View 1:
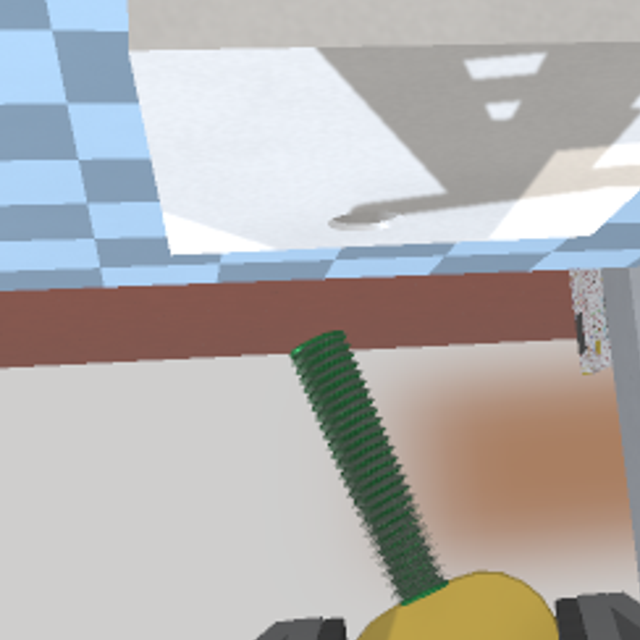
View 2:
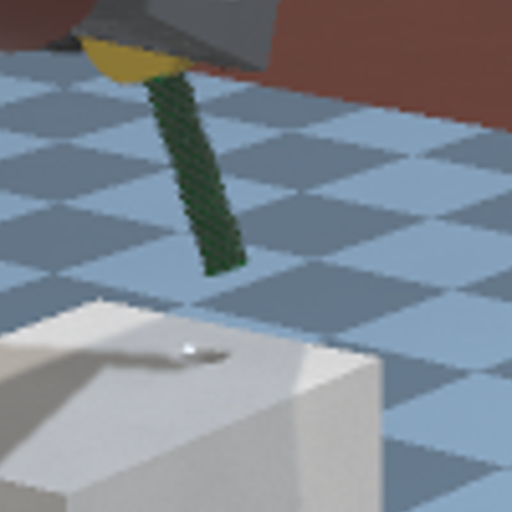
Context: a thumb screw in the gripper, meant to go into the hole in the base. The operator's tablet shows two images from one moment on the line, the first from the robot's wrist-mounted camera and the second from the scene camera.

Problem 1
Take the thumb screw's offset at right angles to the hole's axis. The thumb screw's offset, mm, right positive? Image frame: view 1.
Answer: -5.6 mm
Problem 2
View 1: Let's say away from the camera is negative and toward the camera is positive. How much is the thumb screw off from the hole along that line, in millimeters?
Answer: +2.0 mm
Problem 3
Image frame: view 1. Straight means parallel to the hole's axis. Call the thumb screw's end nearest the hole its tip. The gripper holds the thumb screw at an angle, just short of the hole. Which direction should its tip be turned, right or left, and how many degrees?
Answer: Right, 19 degrees
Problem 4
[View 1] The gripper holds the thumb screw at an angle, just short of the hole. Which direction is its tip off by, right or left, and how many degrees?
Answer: Left, 19 degrees
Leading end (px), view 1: [316, 342]
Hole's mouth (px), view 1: [366, 221]
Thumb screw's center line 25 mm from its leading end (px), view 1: [422, 593]
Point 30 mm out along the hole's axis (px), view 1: [387, 530]
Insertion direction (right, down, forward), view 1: [-0.08, -0.95, 0.29]
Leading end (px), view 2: [227, 269]
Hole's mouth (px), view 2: [200, 355]
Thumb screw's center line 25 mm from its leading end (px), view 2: [164, 75]
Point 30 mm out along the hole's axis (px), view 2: [197, 118]
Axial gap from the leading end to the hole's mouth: 12.2 mm
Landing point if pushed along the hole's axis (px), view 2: [229, 366]
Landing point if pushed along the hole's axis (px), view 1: [309, 220]
